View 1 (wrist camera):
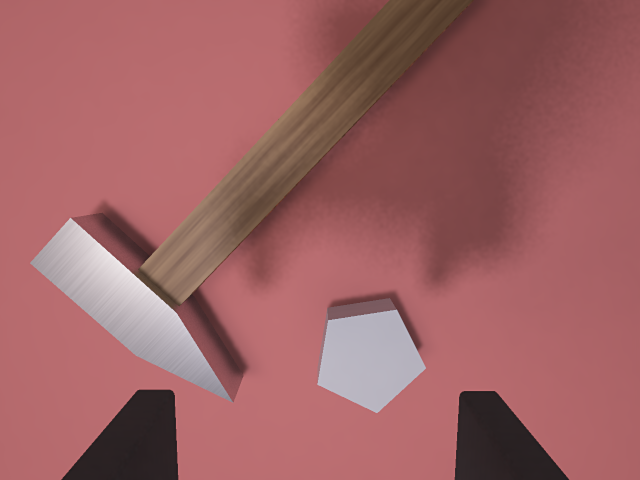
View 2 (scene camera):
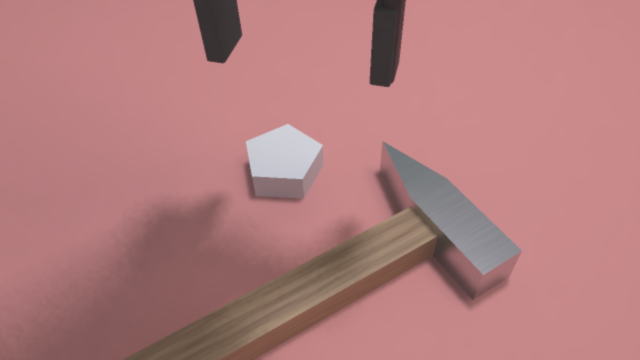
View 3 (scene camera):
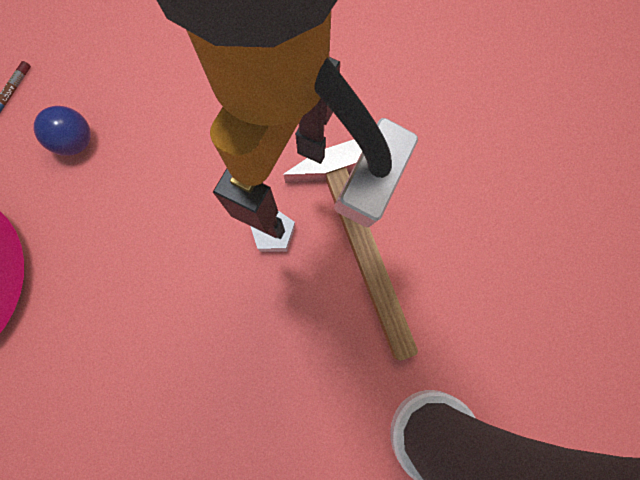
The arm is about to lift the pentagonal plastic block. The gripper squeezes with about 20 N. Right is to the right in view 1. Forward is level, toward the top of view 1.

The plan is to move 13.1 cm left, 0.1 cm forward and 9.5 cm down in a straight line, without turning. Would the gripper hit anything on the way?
Yes.
